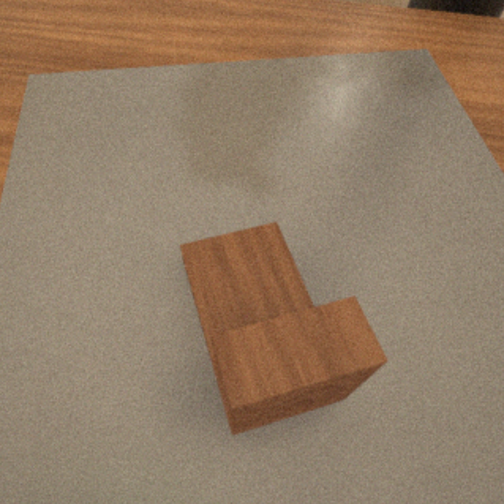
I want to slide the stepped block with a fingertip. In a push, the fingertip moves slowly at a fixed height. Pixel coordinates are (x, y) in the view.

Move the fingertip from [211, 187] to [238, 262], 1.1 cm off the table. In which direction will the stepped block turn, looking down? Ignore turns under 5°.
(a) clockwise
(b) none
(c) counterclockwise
b
